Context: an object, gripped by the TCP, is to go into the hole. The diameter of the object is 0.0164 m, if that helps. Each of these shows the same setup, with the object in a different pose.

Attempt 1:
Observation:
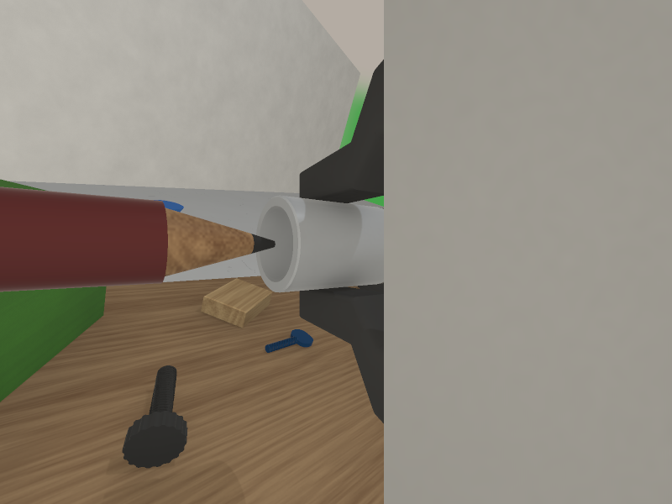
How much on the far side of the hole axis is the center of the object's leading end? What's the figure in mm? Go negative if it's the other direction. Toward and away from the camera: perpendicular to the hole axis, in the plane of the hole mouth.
0.0
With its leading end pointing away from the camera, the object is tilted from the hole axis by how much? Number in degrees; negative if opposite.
0
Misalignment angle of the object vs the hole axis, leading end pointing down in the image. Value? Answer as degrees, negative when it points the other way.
0
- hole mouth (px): (274, 244)
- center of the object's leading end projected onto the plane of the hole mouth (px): (274, 244)

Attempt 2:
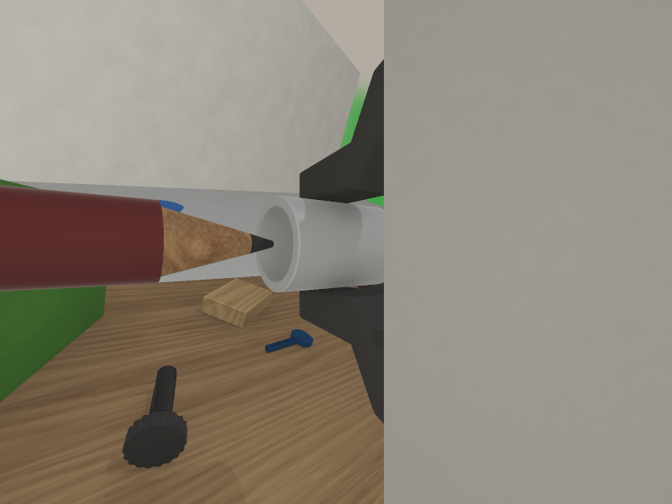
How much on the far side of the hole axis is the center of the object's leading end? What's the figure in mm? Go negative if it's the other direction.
-0.6
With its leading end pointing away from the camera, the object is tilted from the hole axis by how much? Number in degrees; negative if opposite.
0
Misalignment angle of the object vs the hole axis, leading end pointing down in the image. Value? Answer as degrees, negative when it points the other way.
0
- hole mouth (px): (274, 244)
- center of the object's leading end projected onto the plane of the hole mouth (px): (275, 244)

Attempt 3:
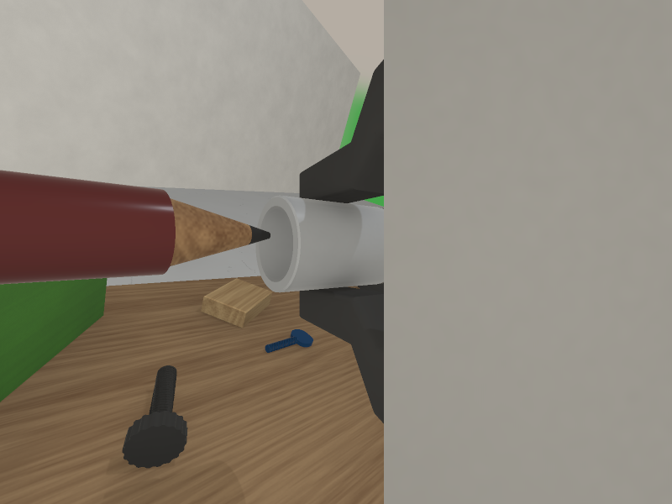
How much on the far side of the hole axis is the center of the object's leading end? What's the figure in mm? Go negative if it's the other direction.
1.5
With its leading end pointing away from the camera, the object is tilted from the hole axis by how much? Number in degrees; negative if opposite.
9
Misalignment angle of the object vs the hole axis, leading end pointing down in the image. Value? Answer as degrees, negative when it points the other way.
0
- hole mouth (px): (274, 244)
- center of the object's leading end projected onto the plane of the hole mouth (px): (271, 235)

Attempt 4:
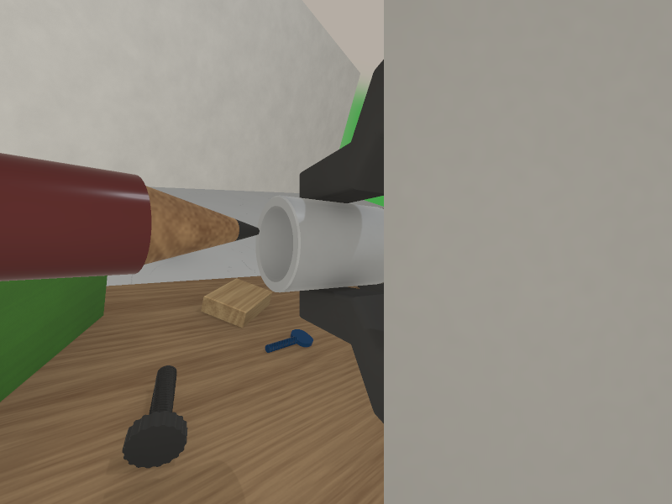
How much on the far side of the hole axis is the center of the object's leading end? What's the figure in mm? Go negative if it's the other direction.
-3.8
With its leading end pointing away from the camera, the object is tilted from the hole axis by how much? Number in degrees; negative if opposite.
13
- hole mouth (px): (274, 244)
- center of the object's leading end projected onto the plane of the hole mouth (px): (281, 232)

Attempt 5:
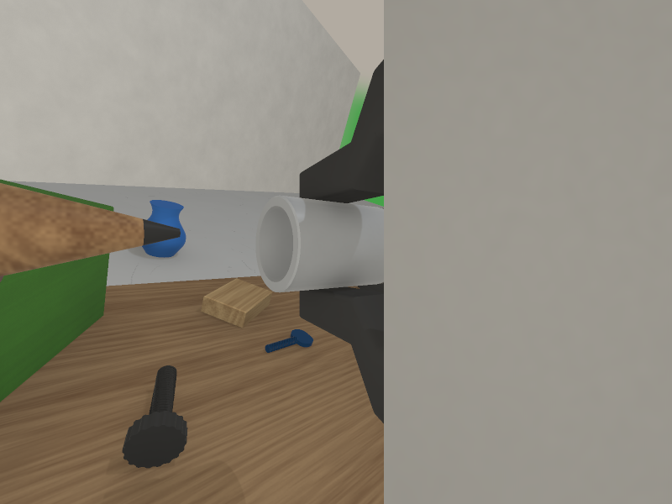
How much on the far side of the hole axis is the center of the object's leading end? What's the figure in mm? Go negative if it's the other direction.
-4.0
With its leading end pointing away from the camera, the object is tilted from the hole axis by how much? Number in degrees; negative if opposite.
-1
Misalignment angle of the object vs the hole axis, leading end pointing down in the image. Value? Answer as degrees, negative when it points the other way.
-1
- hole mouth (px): (274, 244)
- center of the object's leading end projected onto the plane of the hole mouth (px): (282, 236)

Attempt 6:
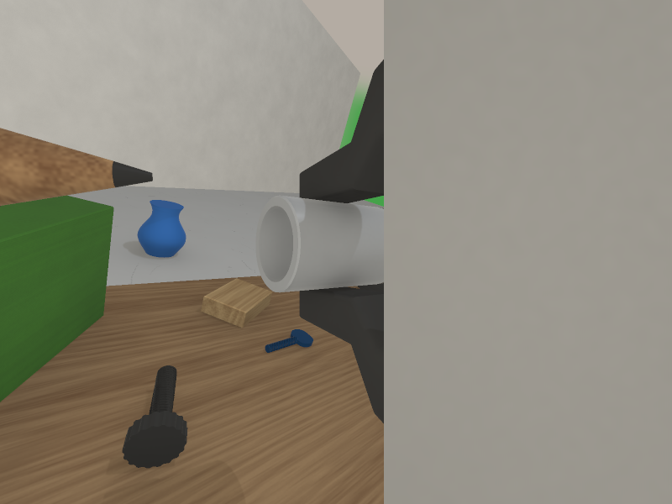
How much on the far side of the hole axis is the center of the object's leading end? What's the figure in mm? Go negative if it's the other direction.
2.5
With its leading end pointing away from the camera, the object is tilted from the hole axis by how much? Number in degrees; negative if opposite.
-12
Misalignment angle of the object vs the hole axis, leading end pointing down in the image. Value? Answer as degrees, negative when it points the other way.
-3
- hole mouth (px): (274, 244)
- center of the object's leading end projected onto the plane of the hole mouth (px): (272, 192)
